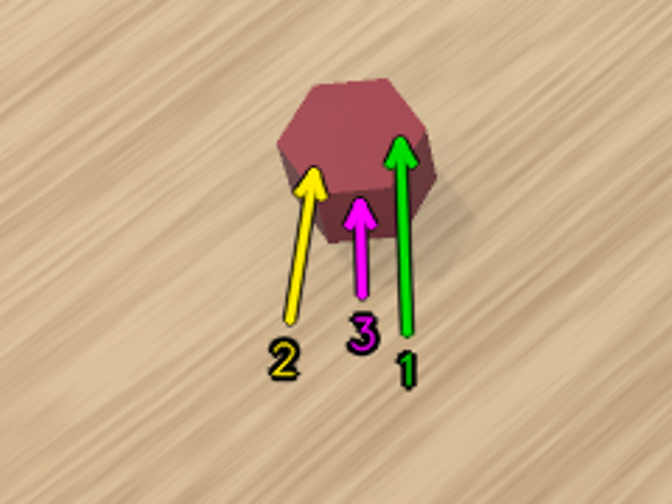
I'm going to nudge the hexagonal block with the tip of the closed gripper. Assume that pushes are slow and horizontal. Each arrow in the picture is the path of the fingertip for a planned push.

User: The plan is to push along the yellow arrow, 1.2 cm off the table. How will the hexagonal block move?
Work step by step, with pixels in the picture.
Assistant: The push goes from (290, 320) to (314, 172).
In the picture, it goes mostly up.
The center of mass is at (358, 161).
The push's line passes left of the center of mass.
Pushing up, left of the center of mass, turns it clockwise.
Answer: It slides, and turns clockwise by about 30° (seen from above).
